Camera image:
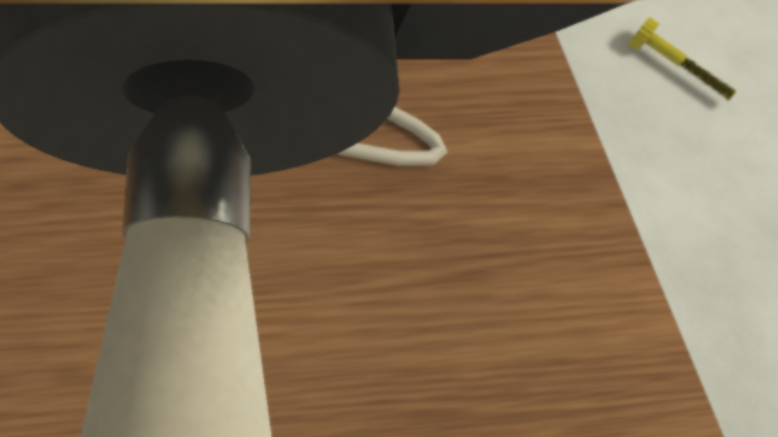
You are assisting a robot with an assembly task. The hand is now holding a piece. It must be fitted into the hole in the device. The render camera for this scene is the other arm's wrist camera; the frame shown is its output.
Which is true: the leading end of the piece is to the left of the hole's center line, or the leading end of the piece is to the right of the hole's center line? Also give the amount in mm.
Right, 0.2 mm

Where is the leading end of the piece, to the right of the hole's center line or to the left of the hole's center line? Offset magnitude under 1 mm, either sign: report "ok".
ok

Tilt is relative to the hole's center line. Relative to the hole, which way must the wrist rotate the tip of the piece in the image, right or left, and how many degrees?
Left, 2.4 degrees

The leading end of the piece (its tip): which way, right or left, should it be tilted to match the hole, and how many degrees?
Left, 2.4°

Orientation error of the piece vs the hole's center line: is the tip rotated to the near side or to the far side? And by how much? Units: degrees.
Near side, 1.2°

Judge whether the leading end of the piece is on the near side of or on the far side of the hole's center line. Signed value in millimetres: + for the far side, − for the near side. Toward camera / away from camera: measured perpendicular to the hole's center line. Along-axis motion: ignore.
-2.6

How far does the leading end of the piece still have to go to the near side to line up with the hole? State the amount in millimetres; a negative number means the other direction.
-2.6
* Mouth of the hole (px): (188, 90)
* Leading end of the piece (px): (191, 108)
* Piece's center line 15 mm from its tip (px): (182, 312)
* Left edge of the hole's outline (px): (122, 90)
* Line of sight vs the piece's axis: 66.4°
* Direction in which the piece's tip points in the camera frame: [0.04, -0.90, 0.44]
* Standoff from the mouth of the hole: 2.8 mm
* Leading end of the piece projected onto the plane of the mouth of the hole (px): (191, 74)
